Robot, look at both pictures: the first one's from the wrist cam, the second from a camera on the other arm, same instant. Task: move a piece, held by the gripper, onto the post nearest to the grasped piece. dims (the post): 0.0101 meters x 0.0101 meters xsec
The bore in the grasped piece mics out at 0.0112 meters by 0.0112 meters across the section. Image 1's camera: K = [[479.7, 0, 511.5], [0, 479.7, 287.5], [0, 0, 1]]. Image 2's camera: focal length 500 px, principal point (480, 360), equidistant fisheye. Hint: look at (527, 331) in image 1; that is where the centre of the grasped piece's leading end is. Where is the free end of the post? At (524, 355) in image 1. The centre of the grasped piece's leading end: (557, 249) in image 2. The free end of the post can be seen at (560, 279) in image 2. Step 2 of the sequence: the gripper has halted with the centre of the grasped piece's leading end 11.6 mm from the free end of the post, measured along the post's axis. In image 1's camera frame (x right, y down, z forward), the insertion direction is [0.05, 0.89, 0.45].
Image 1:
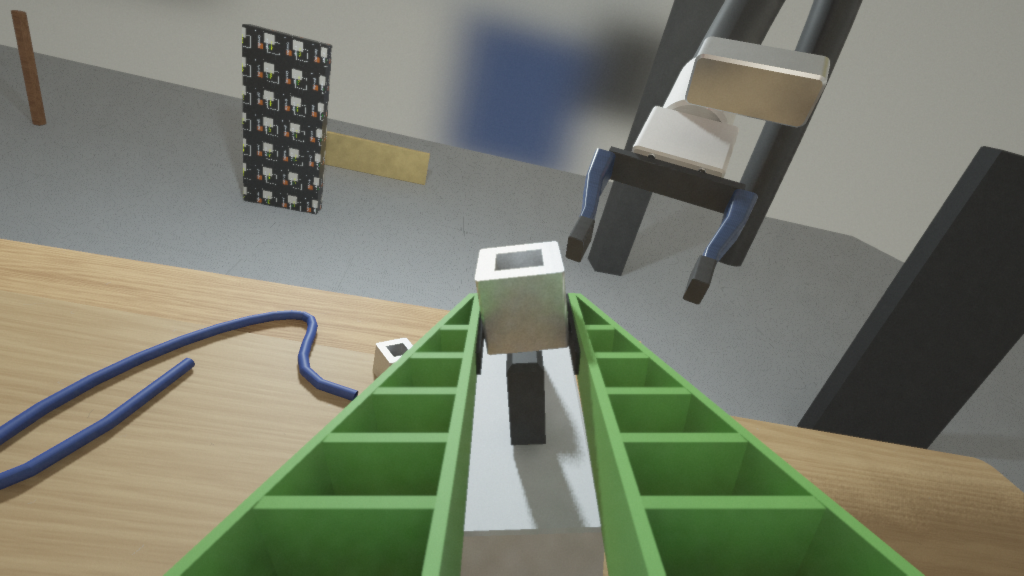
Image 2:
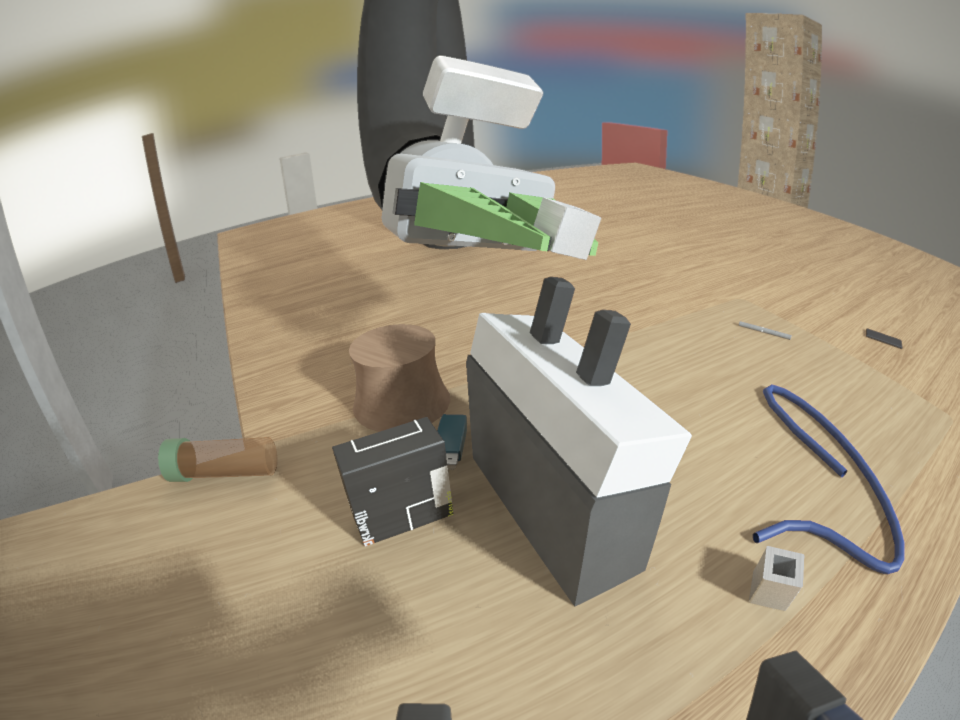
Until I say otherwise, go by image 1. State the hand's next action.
Swing the piece's rear end 4° to the right, pivoting on its leading end. Move the piece 1.0 mm to the left and 6.3 mm further from the camera. Then guide it straight on.
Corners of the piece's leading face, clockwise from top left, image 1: (490, 316), (562, 309), (570, 348), (486, 356)
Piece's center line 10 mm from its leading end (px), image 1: (523, 295)
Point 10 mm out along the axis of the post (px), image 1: (523, 324)
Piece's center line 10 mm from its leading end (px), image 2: (565, 227)
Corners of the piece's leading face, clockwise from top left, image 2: (528, 238), (563, 246), (587, 260), (551, 252)
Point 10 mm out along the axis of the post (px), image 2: (566, 257)
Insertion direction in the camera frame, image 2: [-0.21, 0.89, 0.40]
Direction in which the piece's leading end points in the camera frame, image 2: [-0.28, 0.88, 0.39]
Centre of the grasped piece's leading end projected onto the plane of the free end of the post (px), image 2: (551, 274)
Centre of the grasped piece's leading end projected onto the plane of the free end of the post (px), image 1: (528, 369)
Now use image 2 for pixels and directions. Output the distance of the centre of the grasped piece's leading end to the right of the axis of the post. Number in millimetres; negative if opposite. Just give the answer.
-4.5
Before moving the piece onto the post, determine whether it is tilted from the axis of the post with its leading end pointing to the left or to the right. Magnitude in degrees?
4° left
